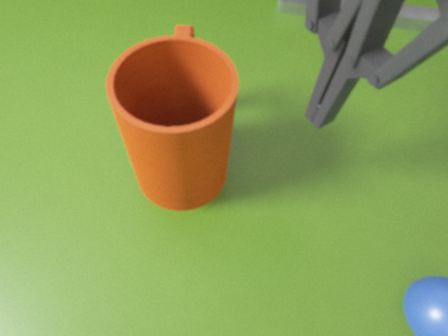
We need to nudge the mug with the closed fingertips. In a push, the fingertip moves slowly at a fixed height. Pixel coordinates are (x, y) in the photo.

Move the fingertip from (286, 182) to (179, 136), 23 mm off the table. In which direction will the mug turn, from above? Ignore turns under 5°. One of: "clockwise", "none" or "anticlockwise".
anticlockwise
